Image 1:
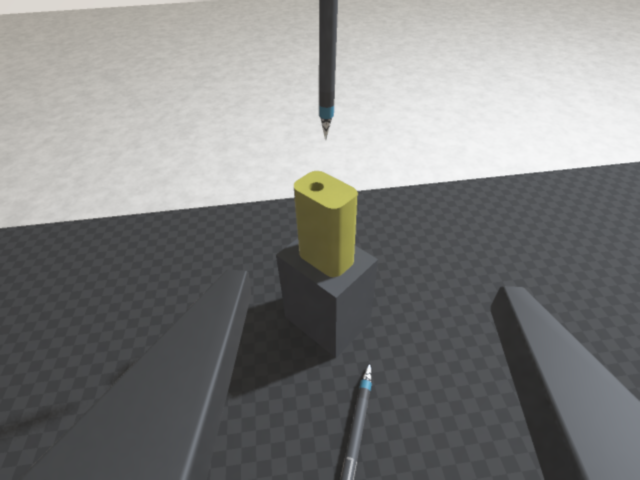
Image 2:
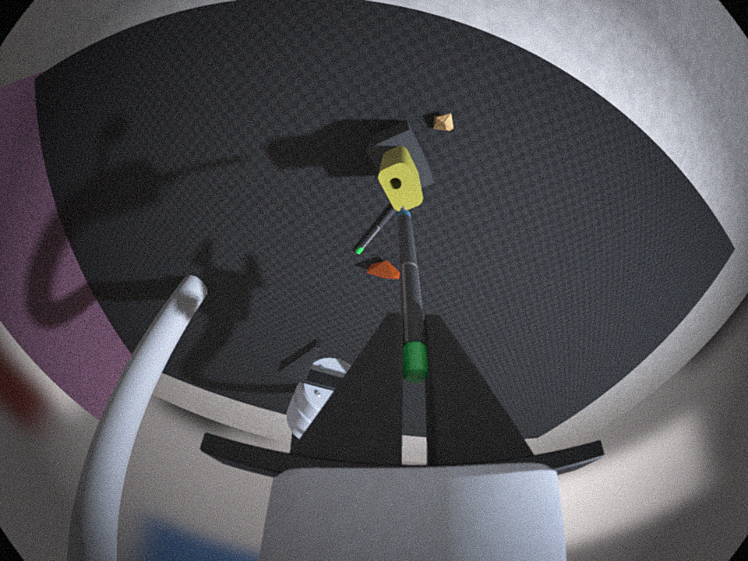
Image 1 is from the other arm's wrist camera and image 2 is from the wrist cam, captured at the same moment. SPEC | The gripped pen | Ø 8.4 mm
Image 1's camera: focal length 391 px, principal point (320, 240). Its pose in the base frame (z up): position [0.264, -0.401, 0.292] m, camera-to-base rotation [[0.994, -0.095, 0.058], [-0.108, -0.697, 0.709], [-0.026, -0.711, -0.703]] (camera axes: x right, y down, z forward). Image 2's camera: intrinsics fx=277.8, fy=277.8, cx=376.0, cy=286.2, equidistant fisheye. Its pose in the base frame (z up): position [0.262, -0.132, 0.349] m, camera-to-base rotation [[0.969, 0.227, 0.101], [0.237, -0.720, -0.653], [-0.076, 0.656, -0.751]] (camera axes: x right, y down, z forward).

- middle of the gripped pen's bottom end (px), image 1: (325, 140)
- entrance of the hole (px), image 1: (316, 186)
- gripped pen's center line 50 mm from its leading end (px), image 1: (327, 45)
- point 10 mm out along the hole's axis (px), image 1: (315, 173)
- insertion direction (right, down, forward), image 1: [0.03, 0.71, 0.70]
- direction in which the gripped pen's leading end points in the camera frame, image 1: [-0.01, 0.72, 0.70]
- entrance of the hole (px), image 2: (395, 183)
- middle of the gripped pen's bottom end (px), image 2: (402, 205)
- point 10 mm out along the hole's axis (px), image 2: (395, 188)
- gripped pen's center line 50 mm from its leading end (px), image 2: (406, 245)
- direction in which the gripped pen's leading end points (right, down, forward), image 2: [0.04, -0.66, 0.75]
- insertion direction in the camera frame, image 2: [0.08, -0.66, 0.75]
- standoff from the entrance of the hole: 34 mm
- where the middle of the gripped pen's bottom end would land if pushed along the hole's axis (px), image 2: (402, 188)
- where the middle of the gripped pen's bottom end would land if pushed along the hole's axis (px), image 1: (326, 188)

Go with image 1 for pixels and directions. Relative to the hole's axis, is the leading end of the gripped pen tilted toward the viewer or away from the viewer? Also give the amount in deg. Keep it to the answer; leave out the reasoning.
toward, 1 deg

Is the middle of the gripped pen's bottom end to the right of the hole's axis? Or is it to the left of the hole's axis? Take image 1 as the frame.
right

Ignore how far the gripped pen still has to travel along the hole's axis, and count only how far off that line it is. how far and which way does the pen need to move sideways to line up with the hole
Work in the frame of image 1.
6 mm left

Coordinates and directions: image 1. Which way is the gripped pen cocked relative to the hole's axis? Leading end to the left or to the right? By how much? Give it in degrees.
left, 2 deg

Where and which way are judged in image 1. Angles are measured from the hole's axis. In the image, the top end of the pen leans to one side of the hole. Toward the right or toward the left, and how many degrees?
Toward the right, 2°

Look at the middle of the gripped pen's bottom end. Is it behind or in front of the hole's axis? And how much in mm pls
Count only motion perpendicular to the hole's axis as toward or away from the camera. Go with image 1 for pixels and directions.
in front, 2 mm
